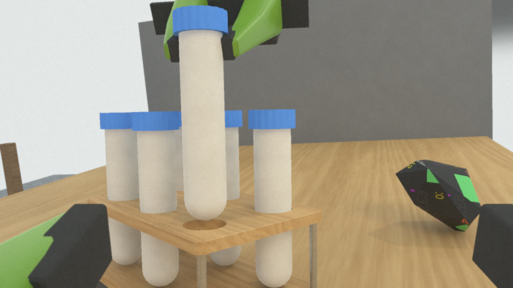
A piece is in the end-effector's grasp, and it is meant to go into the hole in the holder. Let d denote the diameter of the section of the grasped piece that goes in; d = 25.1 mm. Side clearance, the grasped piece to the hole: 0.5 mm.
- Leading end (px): (206, 219)
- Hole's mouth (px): (204, 224)
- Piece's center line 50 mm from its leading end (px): (203, 135)
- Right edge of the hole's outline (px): (226, 223)
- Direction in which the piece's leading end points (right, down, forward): [0.02, 1.00, 0.07]
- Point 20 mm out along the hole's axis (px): (203, 190)
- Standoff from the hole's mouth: 2.4 mm
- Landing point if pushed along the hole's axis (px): (206, 223)
